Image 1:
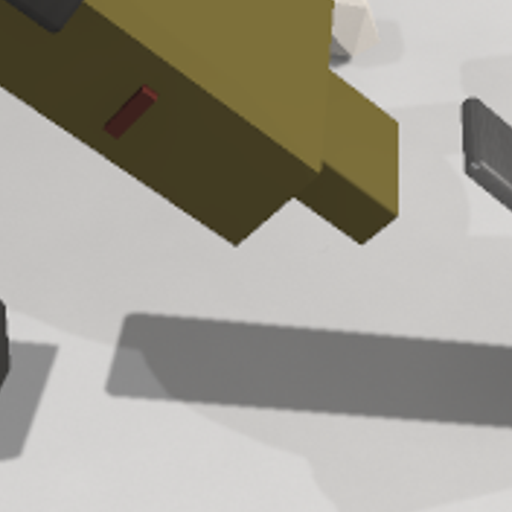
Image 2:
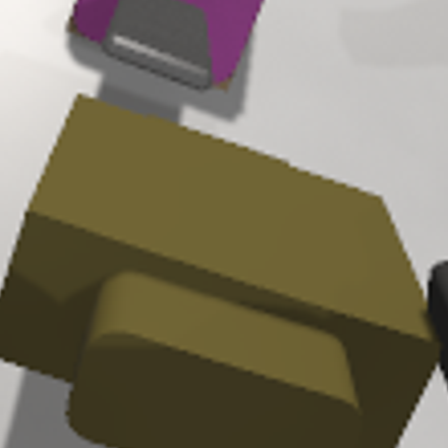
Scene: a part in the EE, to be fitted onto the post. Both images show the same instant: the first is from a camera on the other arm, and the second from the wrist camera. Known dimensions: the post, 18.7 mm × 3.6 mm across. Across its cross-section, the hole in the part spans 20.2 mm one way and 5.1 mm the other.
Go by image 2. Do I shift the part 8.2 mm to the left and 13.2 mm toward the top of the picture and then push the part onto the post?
Yes. It's already straight, so go ahead.
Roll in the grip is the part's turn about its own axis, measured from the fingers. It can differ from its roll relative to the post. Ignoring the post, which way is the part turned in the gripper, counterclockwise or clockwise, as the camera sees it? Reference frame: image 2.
It's turned clockwise in the gripper.
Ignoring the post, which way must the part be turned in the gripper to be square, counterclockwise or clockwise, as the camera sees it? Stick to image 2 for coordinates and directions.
It must be turned counterclockwise in the gripper.
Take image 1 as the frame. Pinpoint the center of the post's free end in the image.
(467, 131)
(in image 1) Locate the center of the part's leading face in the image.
(381, 181)
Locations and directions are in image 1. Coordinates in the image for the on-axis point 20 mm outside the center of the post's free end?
(375, 54)
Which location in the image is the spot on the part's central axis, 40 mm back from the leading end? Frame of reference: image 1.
(166, 21)
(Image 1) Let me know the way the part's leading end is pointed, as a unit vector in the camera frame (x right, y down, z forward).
[0.76, 0.56, 0.33]
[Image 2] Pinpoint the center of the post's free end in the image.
(157, 64)
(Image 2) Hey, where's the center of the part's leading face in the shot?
(211, 161)
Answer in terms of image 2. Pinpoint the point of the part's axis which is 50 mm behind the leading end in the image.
(212, 297)
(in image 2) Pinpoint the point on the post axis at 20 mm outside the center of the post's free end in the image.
(154, 92)
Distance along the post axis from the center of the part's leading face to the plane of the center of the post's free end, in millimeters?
9.2 mm
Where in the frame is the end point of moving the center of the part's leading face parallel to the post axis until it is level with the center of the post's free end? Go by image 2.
(209, 145)
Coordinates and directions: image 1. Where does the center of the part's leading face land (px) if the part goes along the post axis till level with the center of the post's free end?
(424, 215)
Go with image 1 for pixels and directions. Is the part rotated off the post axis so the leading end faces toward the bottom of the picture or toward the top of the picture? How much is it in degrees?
Up, 1°
